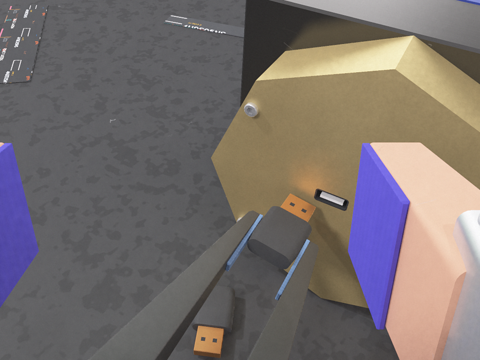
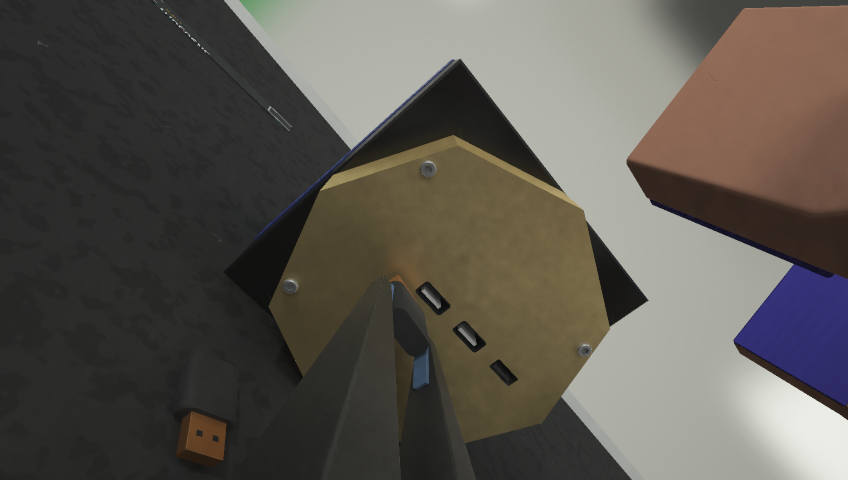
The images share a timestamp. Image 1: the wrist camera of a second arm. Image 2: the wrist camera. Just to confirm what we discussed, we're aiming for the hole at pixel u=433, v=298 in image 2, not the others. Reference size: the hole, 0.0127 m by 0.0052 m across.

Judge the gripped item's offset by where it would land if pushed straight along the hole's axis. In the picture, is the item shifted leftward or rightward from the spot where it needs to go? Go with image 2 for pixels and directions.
It's shifted leftward.

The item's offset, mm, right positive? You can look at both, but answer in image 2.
-11.3 mm

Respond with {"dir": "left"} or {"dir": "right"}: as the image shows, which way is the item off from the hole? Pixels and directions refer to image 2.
{"dir": "left"}

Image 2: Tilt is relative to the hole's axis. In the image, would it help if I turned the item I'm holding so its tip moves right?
Yes

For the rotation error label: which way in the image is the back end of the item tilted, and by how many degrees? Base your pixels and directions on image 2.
Right, 4°

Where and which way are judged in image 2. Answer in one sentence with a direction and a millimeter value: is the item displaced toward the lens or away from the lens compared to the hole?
It is displaced 4.4 mm toward the lens.

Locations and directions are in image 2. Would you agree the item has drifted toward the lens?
Yes

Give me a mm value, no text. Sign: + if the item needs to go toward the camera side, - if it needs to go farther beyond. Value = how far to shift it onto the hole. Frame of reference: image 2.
-4.4

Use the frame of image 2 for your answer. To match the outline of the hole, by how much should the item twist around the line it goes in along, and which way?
Anticlockwise, 8°.

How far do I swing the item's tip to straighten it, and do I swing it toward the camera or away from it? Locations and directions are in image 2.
4°, toward the camera

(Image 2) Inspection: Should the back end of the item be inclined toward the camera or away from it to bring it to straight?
The back end should be inclined 4° away from the camera.
